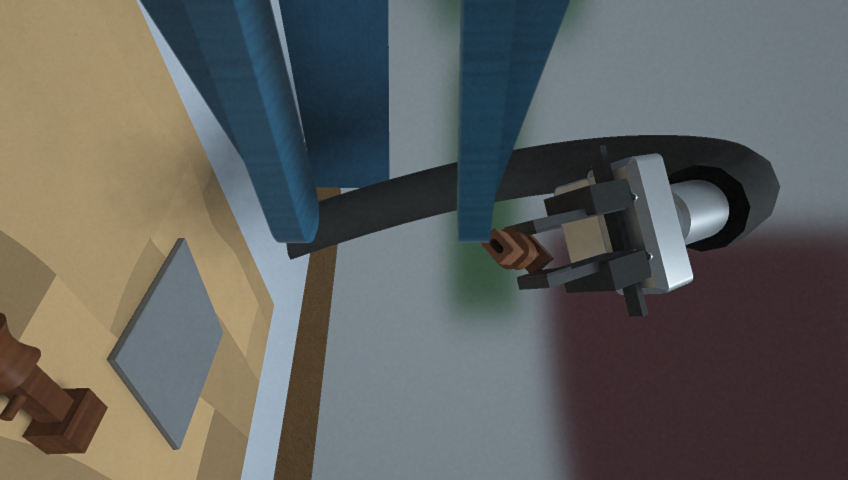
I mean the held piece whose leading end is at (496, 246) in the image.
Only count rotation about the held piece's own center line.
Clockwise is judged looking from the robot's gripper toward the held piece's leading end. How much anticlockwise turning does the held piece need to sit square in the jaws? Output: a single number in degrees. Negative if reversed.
+29
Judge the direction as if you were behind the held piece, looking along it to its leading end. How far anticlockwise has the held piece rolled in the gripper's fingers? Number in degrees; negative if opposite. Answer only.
-29
